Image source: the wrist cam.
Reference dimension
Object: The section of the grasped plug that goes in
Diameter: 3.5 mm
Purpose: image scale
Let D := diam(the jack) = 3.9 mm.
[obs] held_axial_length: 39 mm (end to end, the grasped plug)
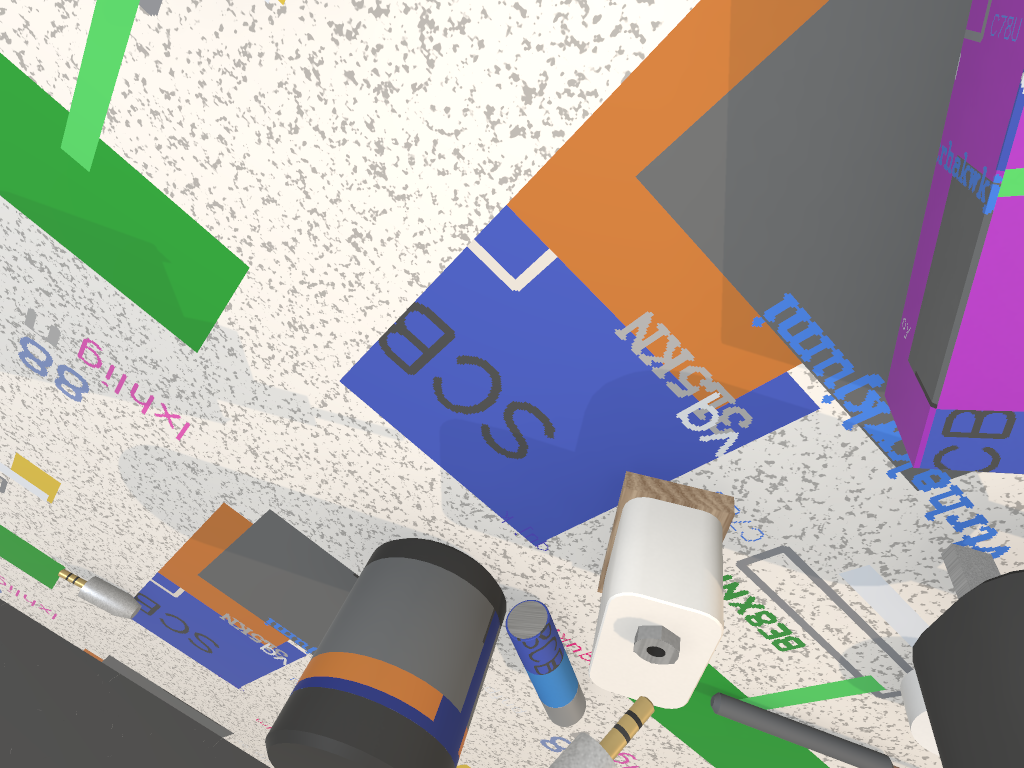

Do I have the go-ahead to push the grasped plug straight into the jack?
Not yet. Tilt the grasped plug's rear end 32 degrees to the right, pivoting on its tip. Move the grasped plug 0.6 mm to the right. Then push it straight in.
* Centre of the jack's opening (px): x=656, y=651
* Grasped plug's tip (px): x=648, y=702
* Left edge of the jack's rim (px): x=646, y=649
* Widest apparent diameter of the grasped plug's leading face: 15 px
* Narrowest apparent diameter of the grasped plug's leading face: 5 px
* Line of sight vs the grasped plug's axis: 67 degrees
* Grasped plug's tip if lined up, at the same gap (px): x=651, y=702
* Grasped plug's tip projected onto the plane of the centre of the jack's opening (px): x=653, y=651
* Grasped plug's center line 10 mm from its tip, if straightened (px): x=643, y=758
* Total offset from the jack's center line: 0.6 mm
